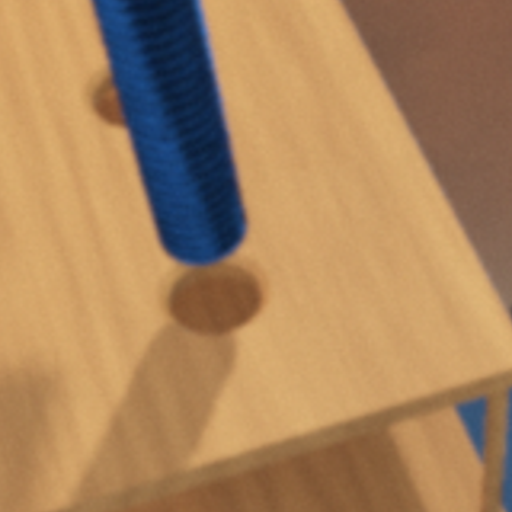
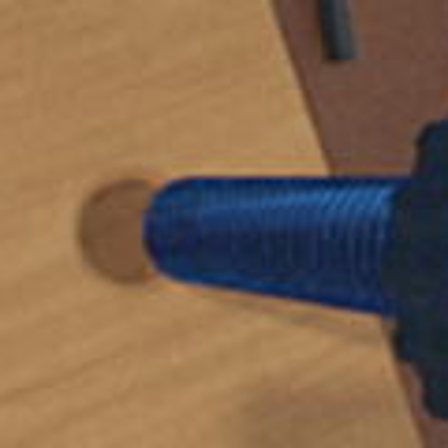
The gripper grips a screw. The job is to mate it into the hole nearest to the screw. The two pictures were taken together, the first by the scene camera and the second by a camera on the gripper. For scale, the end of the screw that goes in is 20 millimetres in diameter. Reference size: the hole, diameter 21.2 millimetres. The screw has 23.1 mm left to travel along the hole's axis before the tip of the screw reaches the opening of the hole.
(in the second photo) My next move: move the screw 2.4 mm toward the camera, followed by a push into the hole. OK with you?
Not yet. Tilt the screw's rear end 4 deg up in the image and 3 deg toward the camera, pivoting on its tip. Then make that move, and push it straight in.
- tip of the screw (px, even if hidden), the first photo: [203, 231]
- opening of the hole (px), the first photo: [214, 292]
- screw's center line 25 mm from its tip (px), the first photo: [184, 155]
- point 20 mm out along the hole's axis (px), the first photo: [206, 232]
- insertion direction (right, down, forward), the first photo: [-0.01, 0.67, 0.74]
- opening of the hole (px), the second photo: [134, 231]
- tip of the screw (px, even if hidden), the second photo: [190, 229]
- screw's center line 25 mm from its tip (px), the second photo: [252, 234]
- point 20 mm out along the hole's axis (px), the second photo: [171, 228]
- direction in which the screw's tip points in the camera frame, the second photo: [-0.55, 0.01, 0.84]
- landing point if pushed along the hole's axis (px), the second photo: [146, 232]
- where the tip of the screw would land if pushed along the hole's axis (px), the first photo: [212, 300]
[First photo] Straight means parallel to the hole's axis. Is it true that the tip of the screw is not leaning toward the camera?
Yes
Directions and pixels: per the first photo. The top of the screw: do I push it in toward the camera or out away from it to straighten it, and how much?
Out away from the camera, 2 degrees
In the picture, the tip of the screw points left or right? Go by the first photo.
right
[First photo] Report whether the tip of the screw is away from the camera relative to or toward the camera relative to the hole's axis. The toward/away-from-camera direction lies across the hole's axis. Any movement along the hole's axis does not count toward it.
toward
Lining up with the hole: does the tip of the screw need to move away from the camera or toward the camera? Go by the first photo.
away
